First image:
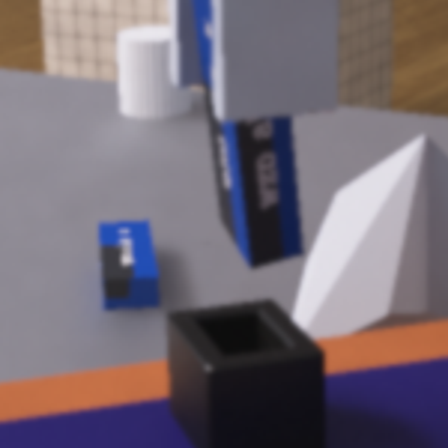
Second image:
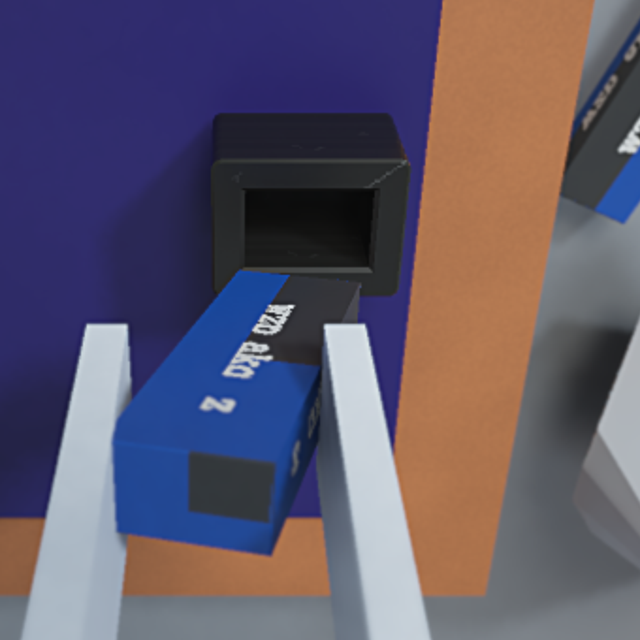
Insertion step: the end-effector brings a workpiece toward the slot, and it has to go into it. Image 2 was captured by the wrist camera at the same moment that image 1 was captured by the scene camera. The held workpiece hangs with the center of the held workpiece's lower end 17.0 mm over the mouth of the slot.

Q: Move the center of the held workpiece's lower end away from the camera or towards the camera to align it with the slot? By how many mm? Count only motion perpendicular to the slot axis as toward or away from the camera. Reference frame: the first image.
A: 1.3 mm away
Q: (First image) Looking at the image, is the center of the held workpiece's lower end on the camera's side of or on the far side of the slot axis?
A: Camera's side
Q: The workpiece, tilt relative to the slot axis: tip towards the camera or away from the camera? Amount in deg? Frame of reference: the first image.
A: 16.7° away
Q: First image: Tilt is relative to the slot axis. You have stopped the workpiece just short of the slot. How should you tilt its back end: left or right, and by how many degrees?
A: Right, 4.3°
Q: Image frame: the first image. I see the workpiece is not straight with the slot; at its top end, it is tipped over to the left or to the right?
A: It is tipped to the left.
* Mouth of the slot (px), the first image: (242, 331)
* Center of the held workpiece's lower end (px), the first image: (261, 238)
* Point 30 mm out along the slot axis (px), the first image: (238, 161)
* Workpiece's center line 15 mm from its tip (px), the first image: (253, 162)
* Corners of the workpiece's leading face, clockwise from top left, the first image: (220, 221), (271, 207), (304, 255), (250, 270)
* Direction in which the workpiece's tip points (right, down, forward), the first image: [0.15, 0.81, 0.57]
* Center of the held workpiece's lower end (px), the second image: (297, 310)
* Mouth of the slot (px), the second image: (308, 231)
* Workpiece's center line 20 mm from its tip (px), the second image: (262, 369)
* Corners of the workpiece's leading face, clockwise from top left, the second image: (239, 269), (360, 281), (355, 351), (237, 338)
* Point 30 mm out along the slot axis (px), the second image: (324, 343)
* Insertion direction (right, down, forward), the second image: [0.00, -0.56, 0.83]
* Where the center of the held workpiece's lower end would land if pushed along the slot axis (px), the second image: (290, 251)
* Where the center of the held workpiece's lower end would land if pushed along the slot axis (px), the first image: (263, 333)
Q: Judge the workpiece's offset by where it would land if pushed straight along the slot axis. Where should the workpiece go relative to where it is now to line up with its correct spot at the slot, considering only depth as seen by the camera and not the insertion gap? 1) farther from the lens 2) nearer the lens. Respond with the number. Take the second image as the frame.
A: 2
